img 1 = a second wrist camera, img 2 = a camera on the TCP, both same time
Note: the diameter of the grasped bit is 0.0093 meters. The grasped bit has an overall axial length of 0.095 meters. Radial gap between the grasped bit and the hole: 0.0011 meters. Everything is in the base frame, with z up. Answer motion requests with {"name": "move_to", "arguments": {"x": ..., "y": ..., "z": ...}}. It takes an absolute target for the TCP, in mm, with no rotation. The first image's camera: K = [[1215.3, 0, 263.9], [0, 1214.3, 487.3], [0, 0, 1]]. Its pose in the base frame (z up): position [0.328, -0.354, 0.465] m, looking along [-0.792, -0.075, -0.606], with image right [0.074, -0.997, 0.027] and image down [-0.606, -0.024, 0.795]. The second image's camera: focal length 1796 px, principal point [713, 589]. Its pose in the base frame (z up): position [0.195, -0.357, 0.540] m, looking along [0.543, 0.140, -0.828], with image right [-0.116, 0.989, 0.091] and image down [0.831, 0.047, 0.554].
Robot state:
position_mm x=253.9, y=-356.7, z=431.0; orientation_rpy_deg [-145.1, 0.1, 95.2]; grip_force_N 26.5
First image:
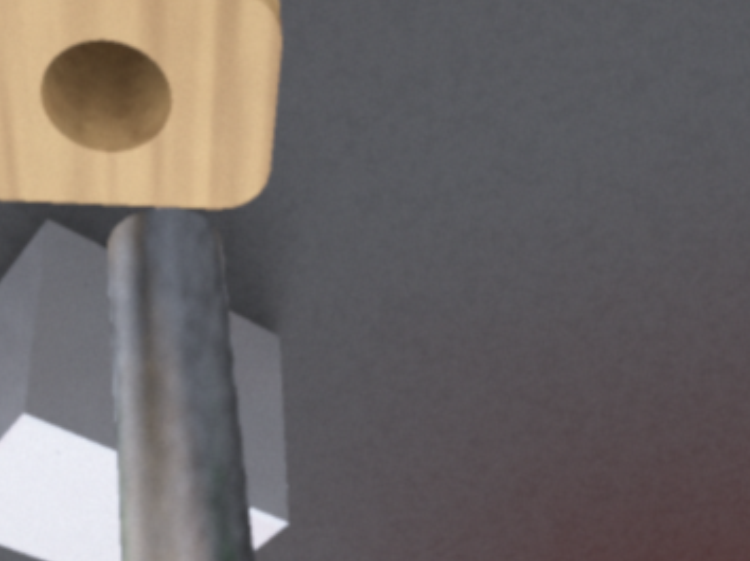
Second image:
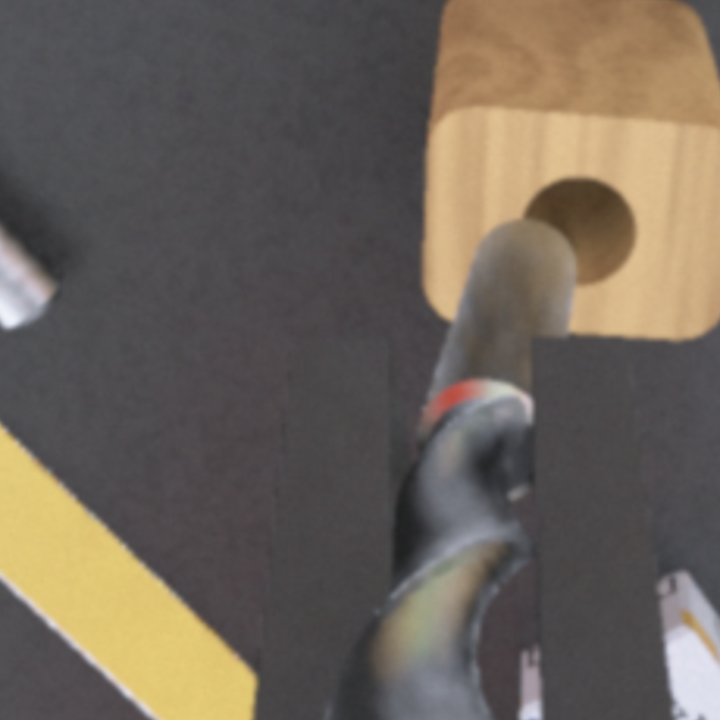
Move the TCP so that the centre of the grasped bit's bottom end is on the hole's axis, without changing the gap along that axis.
{"name": "move_to", "arguments": {"x": 256.4, "y": -351.3, "z": 431.0}}
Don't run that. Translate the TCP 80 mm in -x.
{"name": "move_to", "arguments": {"x": 173.9, "y": -356.7, "z": 431.0}}
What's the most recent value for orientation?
[-145.1, 0.1, 95.2]
